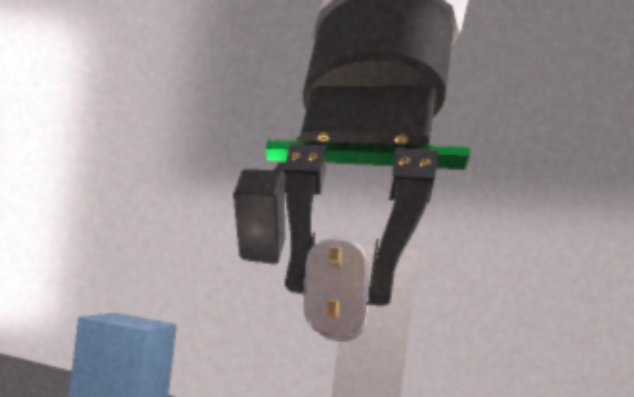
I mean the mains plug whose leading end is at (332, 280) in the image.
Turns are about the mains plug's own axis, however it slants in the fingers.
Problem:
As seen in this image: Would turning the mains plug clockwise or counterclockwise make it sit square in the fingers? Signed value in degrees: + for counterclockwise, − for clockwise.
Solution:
-5
